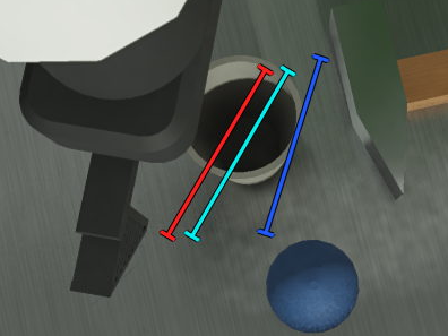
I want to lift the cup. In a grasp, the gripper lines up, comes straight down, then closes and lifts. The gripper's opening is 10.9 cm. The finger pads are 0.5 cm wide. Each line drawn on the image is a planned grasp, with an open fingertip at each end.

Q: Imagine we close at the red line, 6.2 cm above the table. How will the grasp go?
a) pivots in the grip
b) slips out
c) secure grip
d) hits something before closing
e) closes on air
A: c
